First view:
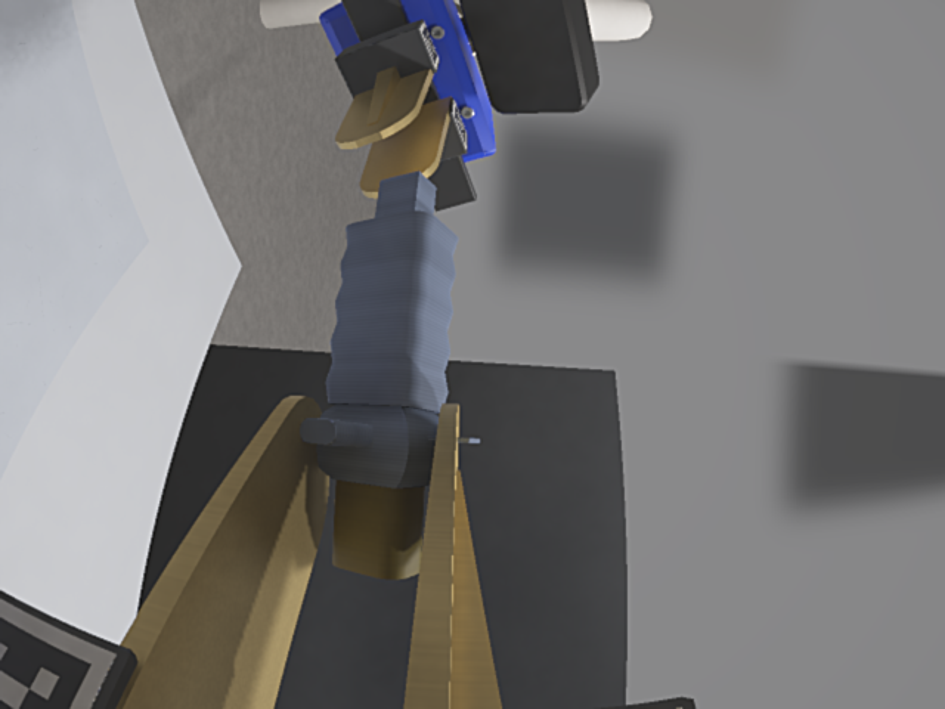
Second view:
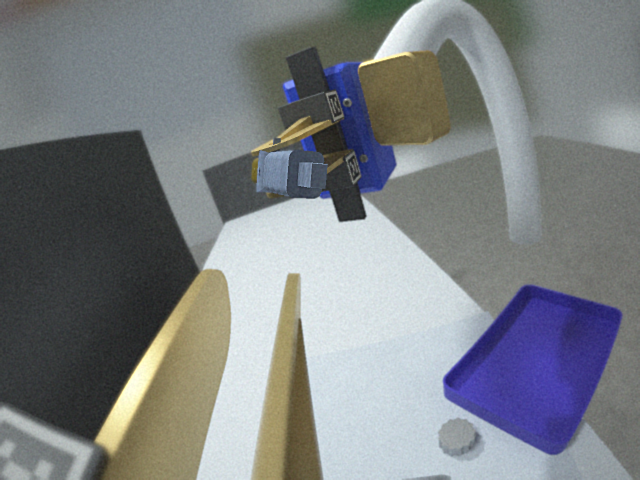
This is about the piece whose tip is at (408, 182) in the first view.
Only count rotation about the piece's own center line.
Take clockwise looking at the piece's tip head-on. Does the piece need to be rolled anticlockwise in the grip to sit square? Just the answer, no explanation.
yes
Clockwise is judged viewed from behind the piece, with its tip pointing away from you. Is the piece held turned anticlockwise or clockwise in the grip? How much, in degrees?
25.5 degrees anticlockwise
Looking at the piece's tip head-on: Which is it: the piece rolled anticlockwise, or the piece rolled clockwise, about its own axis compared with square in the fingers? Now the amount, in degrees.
25.5 degrees clockwise
